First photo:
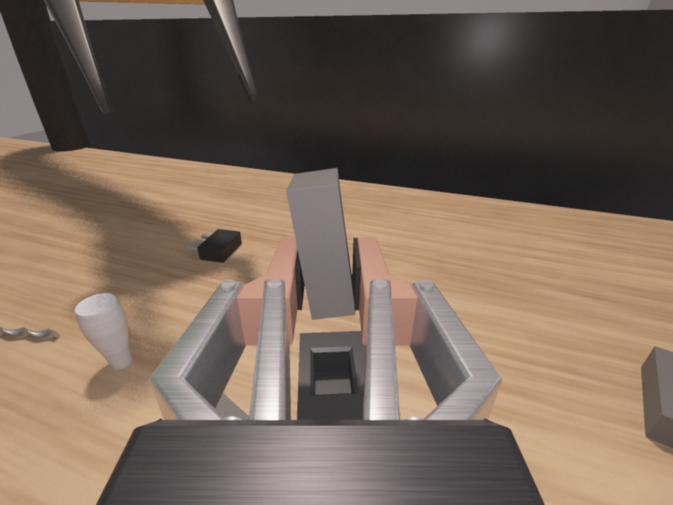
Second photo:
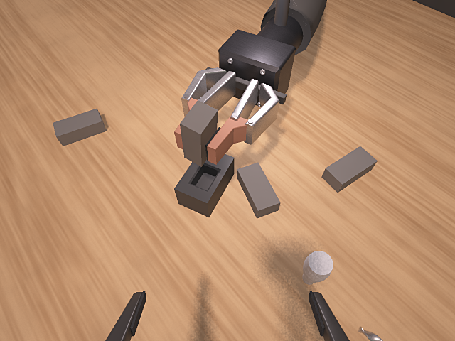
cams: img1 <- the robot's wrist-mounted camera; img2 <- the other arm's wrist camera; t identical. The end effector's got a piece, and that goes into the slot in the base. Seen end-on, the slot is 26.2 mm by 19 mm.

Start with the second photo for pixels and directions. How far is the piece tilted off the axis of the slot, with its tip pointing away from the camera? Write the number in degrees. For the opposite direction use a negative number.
9

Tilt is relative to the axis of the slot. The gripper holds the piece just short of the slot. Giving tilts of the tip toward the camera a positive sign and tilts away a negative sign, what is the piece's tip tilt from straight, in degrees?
-9°

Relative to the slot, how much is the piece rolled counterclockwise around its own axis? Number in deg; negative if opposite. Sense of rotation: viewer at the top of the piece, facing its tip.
-3

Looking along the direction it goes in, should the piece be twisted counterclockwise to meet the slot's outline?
Yes.

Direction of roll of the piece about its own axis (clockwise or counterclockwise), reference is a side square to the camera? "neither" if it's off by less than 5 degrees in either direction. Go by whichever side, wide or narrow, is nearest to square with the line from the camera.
clockwise

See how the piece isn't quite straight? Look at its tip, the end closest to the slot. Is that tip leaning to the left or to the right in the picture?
Left

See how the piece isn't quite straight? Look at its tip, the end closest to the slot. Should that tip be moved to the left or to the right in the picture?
Right

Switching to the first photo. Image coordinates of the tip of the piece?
(333, 300)

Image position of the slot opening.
(332, 369)

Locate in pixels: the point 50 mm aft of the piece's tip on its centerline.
(315, 189)

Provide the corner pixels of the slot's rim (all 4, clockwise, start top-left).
(313, 350), (349, 348), (354, 390), (313, 392)

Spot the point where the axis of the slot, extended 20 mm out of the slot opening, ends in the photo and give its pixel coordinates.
(332, 339)

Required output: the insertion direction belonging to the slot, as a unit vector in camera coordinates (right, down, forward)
[0.00, 0.85, 0.52]

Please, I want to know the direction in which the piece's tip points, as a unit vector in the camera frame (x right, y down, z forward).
[0.14, 0.89, 0.43]

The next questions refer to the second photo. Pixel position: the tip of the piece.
(200, 151)

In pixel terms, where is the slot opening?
(204, 176)

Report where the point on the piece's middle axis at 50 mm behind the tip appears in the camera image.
(199, 120)

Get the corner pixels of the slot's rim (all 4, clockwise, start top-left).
(202, 163), (218, 170), (206, 189), (190, 182)

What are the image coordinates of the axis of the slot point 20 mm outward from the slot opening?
(203, 165)

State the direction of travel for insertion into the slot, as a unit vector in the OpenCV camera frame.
[0.01, 0.56, 0.83]

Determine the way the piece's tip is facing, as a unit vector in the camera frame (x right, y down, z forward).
[-0.06, 0.42, 0.90]

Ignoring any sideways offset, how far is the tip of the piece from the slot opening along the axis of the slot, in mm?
42.1 mm

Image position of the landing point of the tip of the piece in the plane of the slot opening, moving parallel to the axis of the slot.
(203, 176)

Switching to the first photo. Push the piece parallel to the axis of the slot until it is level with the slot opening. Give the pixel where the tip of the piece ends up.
(333, 367)
